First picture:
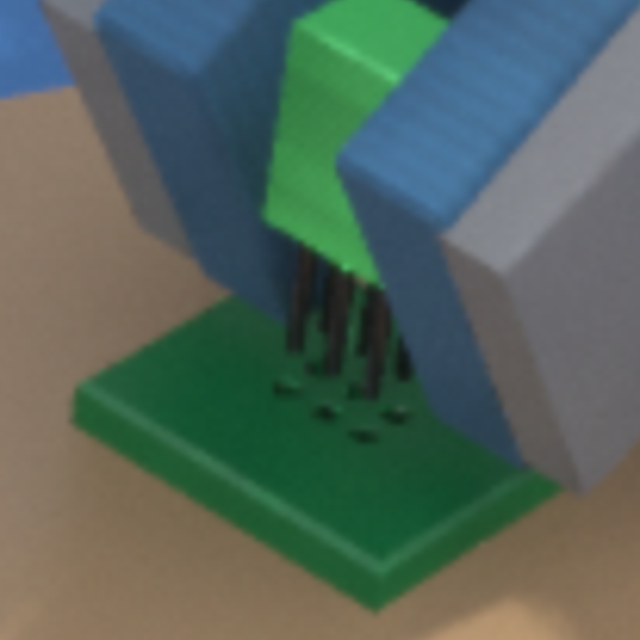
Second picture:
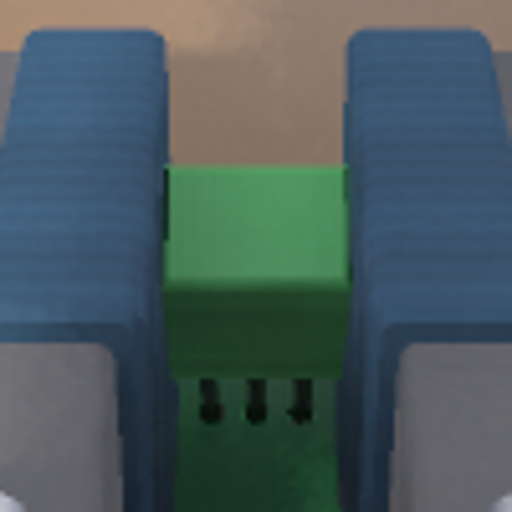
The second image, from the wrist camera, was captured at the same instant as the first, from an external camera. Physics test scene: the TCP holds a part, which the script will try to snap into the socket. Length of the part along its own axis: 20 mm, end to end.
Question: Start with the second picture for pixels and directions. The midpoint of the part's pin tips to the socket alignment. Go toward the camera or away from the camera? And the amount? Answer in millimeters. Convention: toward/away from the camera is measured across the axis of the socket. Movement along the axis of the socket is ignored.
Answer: 0.0 mm

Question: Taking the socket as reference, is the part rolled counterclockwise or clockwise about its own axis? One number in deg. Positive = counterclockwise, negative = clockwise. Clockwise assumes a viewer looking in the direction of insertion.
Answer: 0

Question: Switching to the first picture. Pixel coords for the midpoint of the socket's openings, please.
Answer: (341, 401)

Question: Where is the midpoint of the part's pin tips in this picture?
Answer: (348, 362)

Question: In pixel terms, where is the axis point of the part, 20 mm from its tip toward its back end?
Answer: (398, 37)

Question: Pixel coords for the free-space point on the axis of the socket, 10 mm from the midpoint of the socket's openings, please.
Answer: (365, 242)

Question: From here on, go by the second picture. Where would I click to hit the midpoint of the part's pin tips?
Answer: (256, 377)

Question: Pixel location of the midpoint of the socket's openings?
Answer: (256, 391)

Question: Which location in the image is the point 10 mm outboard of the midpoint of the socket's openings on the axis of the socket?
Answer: (258, 326)

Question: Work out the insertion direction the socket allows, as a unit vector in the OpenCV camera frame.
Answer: [-0.01, 0.45, 0.89]

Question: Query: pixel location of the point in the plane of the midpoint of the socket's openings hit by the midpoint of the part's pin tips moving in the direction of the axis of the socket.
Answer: (256, 392)

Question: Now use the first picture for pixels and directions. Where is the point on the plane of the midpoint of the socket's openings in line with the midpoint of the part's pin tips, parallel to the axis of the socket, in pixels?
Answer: (342, 401)
